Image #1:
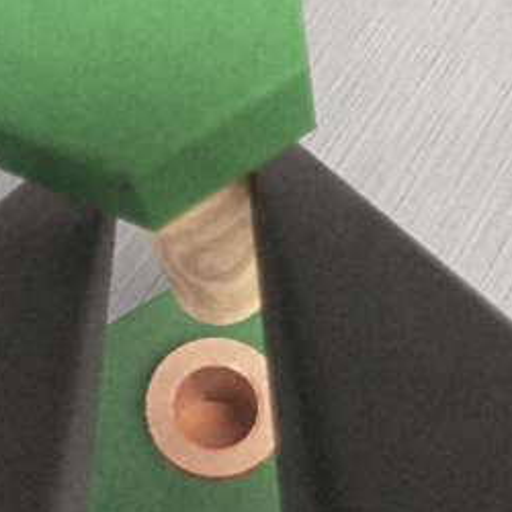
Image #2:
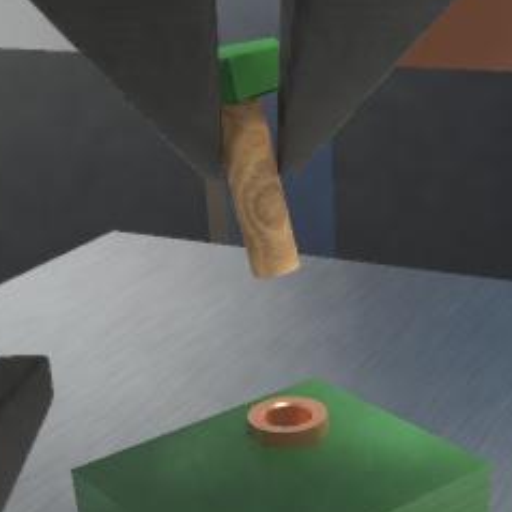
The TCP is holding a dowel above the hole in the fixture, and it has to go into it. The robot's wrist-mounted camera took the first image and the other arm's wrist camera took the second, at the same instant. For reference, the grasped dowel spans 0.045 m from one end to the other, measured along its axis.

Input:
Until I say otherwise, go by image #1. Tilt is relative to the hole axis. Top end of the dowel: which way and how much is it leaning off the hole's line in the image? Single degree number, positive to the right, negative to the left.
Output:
-10°

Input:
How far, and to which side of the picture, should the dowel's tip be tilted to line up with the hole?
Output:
10° to the left

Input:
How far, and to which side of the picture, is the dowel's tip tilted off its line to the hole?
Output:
10° to the right

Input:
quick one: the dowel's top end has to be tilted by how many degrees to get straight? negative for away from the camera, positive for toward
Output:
+2°

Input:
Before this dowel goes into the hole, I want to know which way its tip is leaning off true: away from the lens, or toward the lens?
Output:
Toward the lens

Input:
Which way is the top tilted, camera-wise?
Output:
Away from the camera.

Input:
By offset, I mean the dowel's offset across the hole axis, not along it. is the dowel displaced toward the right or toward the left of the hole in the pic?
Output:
toward the left

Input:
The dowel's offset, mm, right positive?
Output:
-0.7 mm

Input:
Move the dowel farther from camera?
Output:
No
